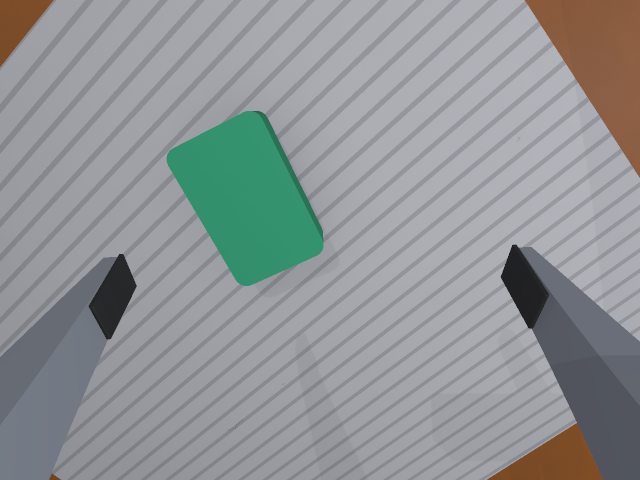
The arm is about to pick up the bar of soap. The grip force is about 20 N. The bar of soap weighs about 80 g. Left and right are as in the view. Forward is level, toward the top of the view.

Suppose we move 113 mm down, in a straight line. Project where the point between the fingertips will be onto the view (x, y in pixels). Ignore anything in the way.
(316, 191)

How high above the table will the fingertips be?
3 mm

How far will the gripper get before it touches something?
About 91 mm

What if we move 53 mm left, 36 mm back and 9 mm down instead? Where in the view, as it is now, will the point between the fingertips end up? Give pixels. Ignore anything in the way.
(162, 355)

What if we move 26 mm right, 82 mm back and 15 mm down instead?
(385, 447)
